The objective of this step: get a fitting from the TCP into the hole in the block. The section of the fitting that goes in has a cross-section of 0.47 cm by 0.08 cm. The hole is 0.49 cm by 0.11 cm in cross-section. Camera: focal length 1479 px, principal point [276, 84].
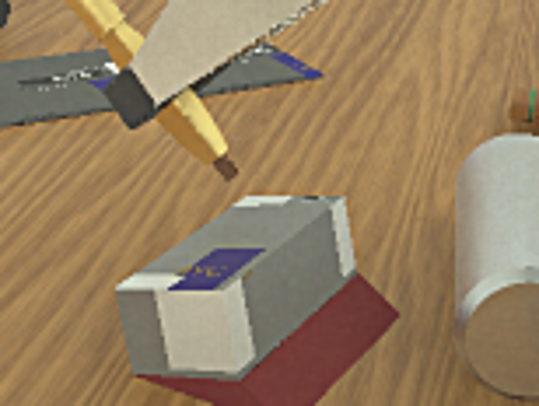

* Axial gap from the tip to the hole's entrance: 6.0 mm
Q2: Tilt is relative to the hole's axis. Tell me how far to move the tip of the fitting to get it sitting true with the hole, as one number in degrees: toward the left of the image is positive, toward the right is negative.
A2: 29°
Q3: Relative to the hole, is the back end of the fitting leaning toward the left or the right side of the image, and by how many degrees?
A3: Toward the left side, 29 degrees
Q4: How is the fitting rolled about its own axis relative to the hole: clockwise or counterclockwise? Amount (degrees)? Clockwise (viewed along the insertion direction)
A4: Hard to tell from this view: probably between 69° clockwise and 0°. A closer look or another angle would help.
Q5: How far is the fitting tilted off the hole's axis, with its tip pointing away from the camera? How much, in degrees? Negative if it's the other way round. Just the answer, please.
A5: -12
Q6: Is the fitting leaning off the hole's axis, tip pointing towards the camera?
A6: Yes
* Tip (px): [233, 177]
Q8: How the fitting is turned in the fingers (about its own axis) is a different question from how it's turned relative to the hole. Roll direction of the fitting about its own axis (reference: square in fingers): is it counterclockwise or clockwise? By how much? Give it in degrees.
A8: Unclear from this view: somewhere between 38° clockwise and 31° counterclockwise. I'd look again from closer, or from another side.
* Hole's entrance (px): [270, 205]
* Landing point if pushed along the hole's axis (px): [239, 206]
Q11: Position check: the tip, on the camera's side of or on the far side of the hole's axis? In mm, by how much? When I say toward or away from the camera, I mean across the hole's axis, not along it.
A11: Can't tell exactly from this view: somewhere between 5.0 mm to the camera's side and 5.0 mm to the far side. I'd look again from closer, or from another side.
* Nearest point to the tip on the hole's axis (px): [265, 176]
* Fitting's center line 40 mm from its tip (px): [104, 20]
